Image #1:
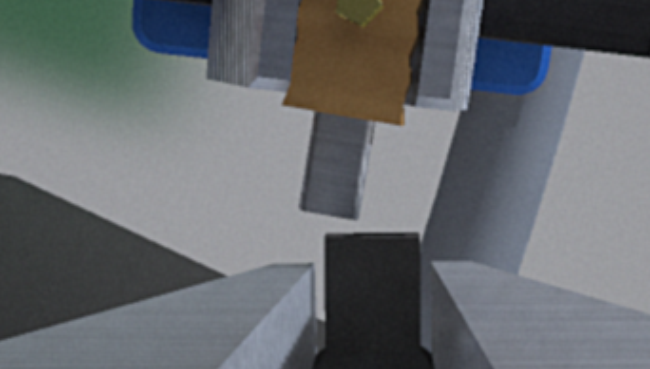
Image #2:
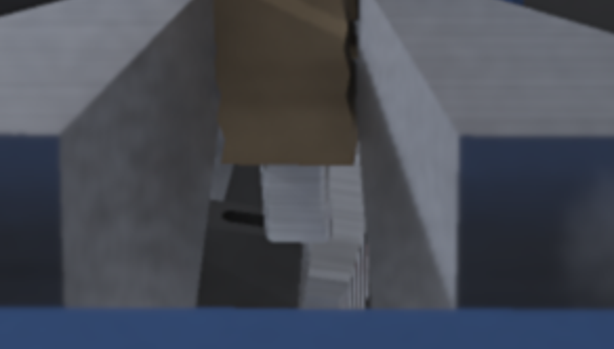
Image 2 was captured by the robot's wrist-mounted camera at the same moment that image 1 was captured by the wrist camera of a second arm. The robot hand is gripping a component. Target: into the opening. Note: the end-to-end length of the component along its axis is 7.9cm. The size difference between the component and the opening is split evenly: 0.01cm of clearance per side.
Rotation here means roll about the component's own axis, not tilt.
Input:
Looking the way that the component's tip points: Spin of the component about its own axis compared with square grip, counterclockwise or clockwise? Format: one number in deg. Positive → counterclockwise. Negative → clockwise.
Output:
-6.9
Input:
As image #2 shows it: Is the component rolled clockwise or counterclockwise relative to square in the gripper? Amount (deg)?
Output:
6.9° clockwise
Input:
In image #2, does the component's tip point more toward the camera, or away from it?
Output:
Away
